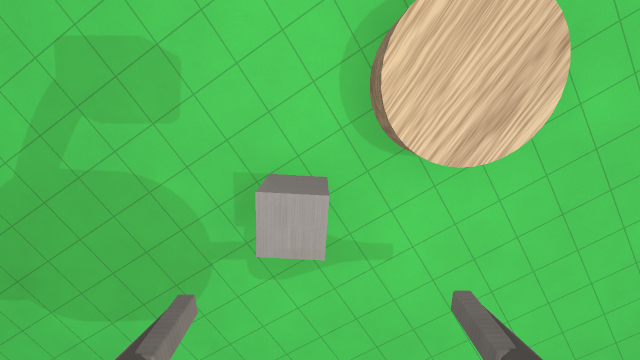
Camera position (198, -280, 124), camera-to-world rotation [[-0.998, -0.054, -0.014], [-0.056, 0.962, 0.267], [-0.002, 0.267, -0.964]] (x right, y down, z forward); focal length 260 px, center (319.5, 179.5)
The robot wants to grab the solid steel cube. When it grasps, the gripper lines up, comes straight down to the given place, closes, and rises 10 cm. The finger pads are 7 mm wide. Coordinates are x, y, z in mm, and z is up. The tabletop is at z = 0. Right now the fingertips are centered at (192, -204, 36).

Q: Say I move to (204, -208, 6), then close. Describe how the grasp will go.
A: The fingers miss it, and close on air.

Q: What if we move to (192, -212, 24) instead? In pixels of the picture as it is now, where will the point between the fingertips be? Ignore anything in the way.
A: (324, 267)

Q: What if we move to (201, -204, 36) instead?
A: (302, 301)
